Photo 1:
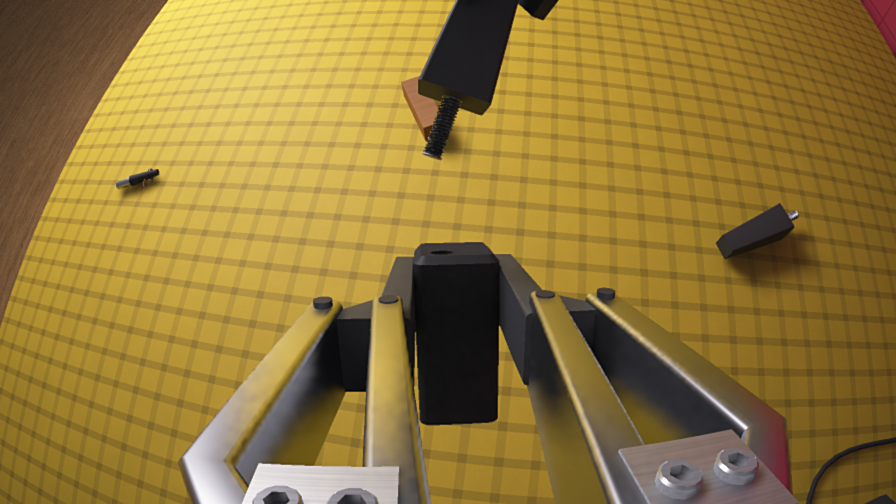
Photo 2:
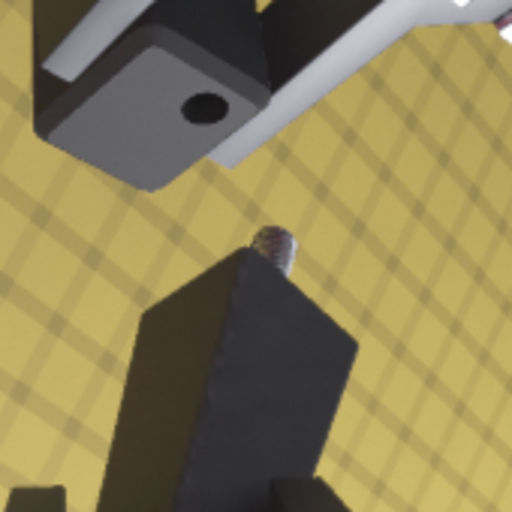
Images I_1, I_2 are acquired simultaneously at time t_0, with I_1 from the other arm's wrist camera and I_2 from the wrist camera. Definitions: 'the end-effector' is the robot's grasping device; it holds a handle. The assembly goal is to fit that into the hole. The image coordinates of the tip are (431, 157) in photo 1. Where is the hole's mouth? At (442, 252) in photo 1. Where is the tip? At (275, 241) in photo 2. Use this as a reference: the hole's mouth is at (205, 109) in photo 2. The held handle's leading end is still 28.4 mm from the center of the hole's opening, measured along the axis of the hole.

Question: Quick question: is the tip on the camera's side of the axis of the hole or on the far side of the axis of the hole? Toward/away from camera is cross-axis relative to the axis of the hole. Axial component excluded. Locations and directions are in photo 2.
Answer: Camera's side
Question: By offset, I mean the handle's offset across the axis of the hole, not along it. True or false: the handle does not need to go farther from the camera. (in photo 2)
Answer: False
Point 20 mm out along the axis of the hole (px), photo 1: (440, 185)
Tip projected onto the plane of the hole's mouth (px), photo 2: (254, 89)
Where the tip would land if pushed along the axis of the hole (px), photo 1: (433, 257)
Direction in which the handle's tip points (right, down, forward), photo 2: [0.24, -0.74, 0.63]
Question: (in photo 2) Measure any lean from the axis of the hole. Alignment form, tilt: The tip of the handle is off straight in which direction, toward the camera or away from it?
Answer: The tip is off straight by 13° away from the camera.
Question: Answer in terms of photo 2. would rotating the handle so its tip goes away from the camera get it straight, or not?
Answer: no
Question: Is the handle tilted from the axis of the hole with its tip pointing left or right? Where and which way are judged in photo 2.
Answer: Right
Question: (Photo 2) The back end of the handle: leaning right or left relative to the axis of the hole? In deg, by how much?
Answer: Left, 16°
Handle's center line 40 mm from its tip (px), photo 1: (477, 29)
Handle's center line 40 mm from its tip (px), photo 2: (210, 464)
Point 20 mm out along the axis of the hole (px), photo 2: (216, 213)
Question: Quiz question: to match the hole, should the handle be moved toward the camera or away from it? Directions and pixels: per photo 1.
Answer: Away from it
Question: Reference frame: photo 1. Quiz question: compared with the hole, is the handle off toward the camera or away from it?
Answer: Toward it
